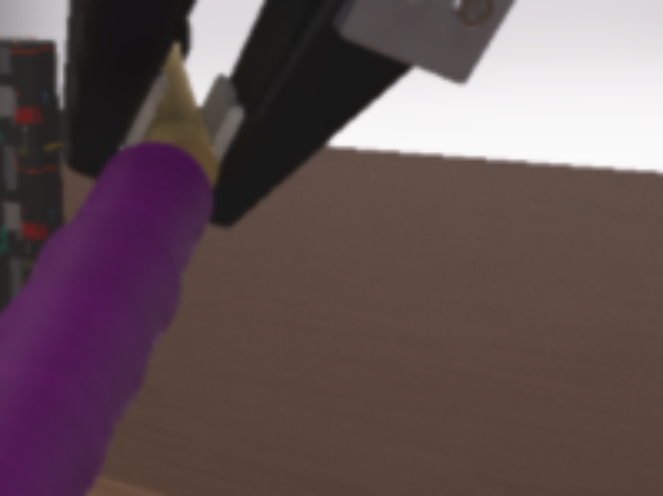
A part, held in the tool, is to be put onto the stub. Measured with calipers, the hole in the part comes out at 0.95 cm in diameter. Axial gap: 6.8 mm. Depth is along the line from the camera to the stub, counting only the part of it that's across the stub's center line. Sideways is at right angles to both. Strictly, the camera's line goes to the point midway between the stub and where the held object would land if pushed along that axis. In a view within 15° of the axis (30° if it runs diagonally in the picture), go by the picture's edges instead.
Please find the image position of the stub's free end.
(182, 173)
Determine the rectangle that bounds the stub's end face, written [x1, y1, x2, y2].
[147, 138, 218, 206]
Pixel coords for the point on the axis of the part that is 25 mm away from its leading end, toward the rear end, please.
(102, 292)
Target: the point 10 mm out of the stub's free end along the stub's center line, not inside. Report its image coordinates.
(192, 207)
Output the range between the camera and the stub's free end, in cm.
22.3 cm
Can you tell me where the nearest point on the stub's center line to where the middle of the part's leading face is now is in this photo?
(189, 196)
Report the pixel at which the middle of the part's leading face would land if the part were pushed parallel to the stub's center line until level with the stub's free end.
(148, 174)
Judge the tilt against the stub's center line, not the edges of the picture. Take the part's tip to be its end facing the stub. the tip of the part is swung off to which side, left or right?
right
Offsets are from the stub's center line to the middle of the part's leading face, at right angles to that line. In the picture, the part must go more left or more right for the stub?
More right
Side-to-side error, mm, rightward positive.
-4 mm
